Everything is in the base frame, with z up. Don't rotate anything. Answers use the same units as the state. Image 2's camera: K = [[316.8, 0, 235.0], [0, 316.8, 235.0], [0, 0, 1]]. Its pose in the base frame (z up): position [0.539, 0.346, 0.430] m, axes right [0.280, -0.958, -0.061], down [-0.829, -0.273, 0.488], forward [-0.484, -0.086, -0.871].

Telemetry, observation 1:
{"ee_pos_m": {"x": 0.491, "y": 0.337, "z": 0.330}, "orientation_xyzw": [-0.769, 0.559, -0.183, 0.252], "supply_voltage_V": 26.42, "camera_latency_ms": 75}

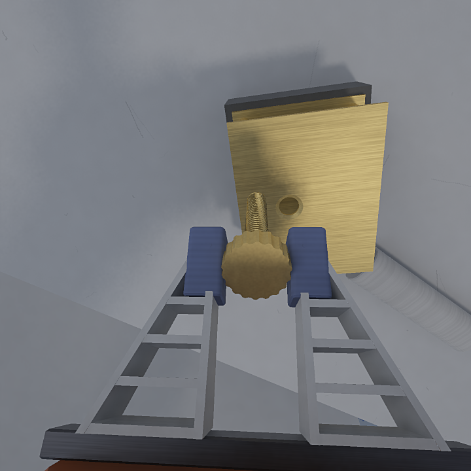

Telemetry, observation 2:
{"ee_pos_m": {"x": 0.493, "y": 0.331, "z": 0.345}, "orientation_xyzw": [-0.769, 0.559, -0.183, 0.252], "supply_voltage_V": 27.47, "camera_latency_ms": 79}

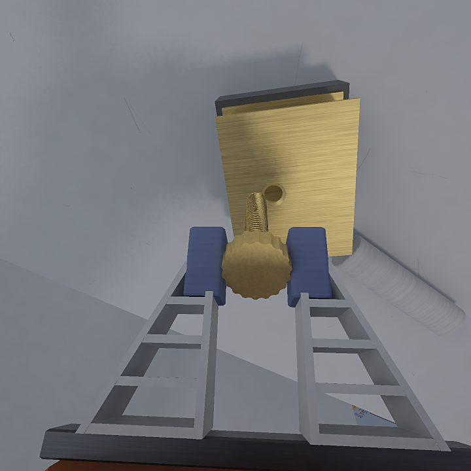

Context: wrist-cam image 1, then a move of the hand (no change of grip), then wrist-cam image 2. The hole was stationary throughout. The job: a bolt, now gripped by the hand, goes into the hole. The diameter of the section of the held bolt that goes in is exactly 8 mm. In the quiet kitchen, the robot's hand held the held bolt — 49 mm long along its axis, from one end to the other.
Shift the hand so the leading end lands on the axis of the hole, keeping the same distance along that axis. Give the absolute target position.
{"x": 0.487, "y": 0.320, "z": 0.345}

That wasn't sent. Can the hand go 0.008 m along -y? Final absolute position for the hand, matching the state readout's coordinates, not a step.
{"x": 0.493, "y": 0.323, "z": 0.345}

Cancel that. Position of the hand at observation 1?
{"x": 0.491, "y": 0.337, "z": 0.330}
